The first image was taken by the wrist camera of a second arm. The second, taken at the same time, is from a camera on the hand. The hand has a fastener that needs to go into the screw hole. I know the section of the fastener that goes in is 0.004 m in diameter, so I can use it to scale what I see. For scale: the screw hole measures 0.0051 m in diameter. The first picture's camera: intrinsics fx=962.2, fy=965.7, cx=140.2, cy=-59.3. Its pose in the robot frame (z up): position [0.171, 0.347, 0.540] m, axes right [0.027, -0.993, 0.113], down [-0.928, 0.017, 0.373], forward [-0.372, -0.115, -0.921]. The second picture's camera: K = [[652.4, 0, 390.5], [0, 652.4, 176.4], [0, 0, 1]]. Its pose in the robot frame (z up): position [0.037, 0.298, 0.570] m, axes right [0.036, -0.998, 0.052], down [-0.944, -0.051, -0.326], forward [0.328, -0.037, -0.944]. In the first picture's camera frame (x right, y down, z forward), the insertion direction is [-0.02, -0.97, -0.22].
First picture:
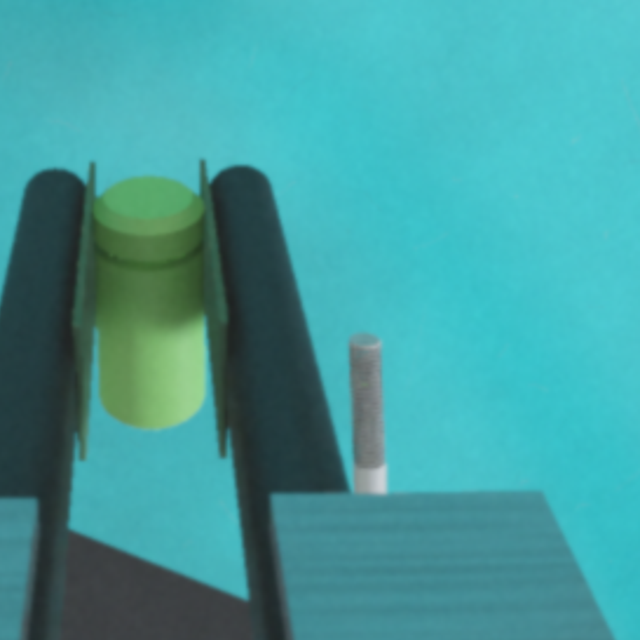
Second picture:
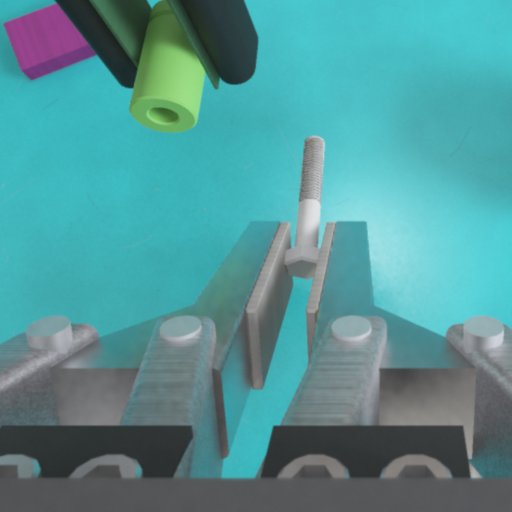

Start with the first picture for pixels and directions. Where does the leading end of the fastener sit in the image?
x=364, y=339
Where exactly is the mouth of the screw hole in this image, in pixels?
x=151, y=394
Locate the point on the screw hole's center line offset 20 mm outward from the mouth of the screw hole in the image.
x=154, y=544
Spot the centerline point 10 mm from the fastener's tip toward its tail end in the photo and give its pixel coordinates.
x=367, y=420
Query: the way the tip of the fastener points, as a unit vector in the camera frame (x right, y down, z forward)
[-0.04, -1.00, -0.04]
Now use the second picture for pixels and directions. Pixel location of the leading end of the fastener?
x=314, y=142
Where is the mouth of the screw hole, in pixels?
x=163, y=116
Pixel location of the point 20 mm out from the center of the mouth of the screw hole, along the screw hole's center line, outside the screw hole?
x=143, y=217
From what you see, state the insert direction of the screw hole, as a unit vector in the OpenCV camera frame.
[0.00, -0.88, 0.48]
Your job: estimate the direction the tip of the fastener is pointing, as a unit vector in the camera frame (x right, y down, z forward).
[-0.02, -0.78, 0.63]
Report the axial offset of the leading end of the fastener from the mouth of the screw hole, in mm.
0.5
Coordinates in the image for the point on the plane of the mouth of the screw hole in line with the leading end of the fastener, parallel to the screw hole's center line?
x=314, y=140
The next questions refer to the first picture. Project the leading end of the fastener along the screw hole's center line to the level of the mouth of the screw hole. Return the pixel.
x=364, y=335
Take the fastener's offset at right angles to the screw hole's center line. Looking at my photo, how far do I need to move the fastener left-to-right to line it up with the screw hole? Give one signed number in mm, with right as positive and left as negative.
-24.4 mm
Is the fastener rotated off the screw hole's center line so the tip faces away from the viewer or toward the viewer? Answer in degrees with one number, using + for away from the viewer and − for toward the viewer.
10.4
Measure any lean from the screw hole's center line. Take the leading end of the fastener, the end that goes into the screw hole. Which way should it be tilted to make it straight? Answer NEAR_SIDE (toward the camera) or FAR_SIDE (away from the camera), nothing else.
NEAR_SIDE
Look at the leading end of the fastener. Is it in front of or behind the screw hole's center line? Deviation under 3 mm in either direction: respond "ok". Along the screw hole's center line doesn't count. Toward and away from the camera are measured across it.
Behind
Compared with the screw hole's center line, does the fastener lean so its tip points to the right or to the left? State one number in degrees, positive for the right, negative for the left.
-2.9
